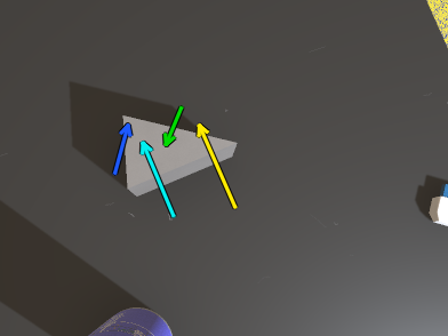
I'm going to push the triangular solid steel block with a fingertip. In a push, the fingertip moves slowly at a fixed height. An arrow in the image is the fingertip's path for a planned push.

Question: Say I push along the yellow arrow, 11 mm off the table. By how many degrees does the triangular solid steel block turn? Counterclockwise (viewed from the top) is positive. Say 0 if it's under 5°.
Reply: 45
